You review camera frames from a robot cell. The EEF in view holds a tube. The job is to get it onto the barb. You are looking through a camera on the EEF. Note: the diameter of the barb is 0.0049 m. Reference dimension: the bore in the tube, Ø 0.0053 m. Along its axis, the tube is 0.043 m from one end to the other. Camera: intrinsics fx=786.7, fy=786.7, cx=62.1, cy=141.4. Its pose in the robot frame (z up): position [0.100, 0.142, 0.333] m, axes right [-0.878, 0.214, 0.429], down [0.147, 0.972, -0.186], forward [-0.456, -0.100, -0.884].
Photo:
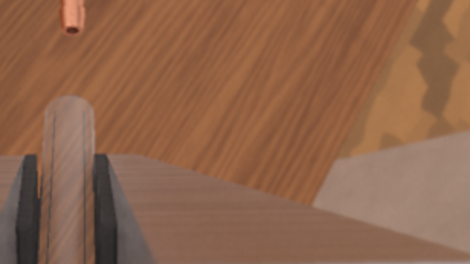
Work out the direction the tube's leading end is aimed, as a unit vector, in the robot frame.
[-0.47, -0.65, -0.59]
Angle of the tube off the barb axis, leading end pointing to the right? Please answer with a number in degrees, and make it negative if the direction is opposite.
1
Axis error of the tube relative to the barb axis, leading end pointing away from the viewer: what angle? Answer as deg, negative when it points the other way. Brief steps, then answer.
If it were straight, the tube would be seen about 67° from end-on
It's seen about 34° from end-on
Its rear end leans 67 - 34 = 33° toward the viewer, so its leading end points away from the viewer
Answer: 33
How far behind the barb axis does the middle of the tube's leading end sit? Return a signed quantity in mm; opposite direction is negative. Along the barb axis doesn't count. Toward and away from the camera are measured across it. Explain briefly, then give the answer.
Leading end at (69, 114), barb at (72, 30)
Gap along the axis ≈ 16.7 mm
Pushed straight on, it lands at (67, 28)
Its miss has a component of 2.0 px toward the viewer
Scale that way ≈ 2.8 px/mm
Offset = 2.0 / 2.8 = 0.7 mm
Answer: -0.7
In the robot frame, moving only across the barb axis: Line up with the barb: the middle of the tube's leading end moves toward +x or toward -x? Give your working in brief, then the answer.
Move to the right ≈ 0.8 mm, along [-0.87, 0.20, 0.44]
Move away from the viewer ≈ 0.7 mm, along [-0.39, 0.27, -0.88]
x: 0.8 × -0.87 + 0.7 × -0.39 = -1.0 mm
Answer: -x
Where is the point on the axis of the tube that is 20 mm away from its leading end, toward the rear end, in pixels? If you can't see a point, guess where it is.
(67, 190)
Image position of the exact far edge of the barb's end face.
(72, 35)
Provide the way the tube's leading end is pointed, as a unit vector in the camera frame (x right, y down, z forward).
[0.02, -0.59, 0.81]
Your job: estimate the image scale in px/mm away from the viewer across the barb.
2.8
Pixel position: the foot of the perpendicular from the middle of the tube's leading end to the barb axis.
(74, 116)
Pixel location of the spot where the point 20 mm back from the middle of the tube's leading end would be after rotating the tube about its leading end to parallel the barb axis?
(71, 228)
